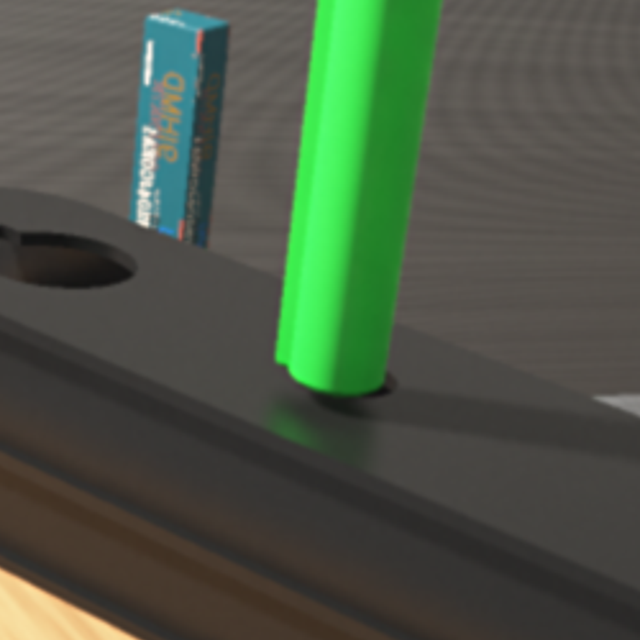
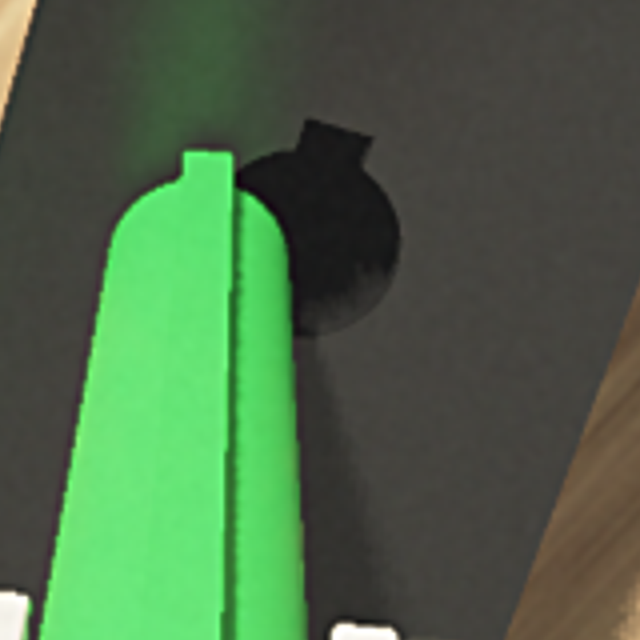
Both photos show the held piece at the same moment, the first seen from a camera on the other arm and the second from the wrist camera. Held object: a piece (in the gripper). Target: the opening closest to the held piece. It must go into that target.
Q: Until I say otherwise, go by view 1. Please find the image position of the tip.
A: (336, 379)

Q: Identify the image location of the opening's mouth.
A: (346, 376)

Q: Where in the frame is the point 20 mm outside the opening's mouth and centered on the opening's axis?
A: (370, 220)

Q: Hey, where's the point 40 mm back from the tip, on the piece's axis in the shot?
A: (383, 37)

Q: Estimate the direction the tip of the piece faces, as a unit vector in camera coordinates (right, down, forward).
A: [-0.13, 0.84, 0.52]

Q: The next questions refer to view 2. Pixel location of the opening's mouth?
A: (300, 244)

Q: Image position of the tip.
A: (198, 261)

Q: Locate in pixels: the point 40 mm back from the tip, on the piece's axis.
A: (180, 549)

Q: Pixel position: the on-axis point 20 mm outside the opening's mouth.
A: (307, 365)

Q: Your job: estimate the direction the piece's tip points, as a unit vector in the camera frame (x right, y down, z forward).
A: [0.04, -0.24, 0.97]

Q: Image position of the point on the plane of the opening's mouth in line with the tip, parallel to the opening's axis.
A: (199, 250)

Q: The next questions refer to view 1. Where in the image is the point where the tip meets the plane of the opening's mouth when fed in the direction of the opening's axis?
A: (333, 395)

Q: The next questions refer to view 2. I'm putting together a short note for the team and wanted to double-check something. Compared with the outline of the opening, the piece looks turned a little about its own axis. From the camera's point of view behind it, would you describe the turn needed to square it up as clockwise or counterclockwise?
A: Clockwise
